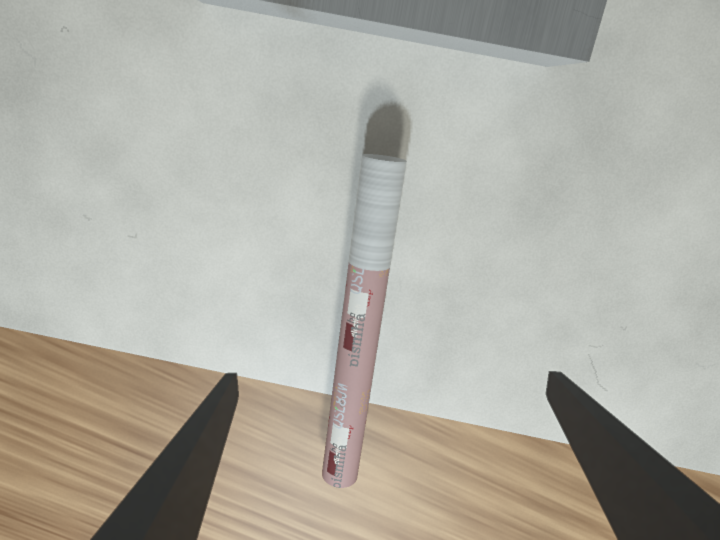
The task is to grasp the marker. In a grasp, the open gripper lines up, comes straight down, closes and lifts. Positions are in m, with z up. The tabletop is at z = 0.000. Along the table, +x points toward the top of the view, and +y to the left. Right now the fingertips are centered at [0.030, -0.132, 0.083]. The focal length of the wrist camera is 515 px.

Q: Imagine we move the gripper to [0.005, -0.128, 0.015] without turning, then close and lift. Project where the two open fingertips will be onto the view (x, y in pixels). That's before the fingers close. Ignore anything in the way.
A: [268, 345] and [466, 344]

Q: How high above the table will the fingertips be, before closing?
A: 0.015 m

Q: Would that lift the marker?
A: No

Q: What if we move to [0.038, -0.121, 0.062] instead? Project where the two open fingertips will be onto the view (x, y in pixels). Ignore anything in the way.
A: [210, 318] and [484, 317]

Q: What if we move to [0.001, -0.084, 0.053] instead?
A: [116, 412] and [355, 410]

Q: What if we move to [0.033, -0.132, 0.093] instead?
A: [228, 396] and [563, 394]

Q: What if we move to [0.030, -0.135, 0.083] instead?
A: [250, 383] and [558, 382]

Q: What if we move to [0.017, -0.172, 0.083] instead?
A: [395, 428] and [692, 426]

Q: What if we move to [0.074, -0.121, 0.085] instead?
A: [171, 212] and [525, 212]

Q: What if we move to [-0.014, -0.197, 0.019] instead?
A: [446, 391] and [640, 391]
